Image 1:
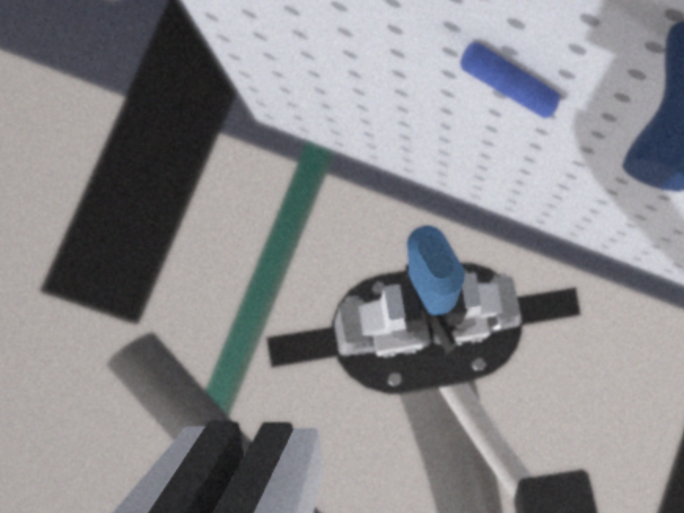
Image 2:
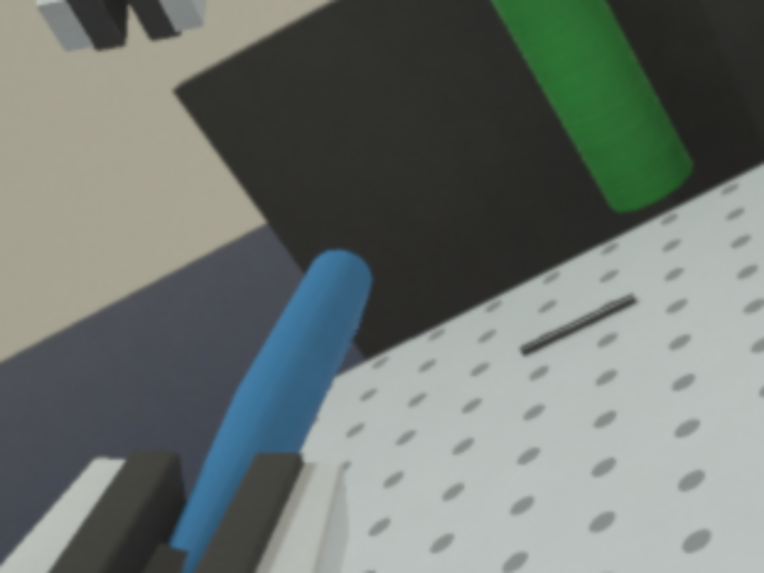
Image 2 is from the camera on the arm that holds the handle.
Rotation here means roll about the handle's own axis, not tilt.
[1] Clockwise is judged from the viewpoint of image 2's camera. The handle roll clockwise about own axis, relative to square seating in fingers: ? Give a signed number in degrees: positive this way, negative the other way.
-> 19.5
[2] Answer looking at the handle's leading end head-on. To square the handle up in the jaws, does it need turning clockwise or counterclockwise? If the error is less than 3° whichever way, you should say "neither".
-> Clockwise
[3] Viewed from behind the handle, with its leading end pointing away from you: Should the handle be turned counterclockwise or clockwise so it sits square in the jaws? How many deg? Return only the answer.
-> 19.5° counterclockwise
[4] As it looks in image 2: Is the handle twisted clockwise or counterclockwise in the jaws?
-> Clockwise
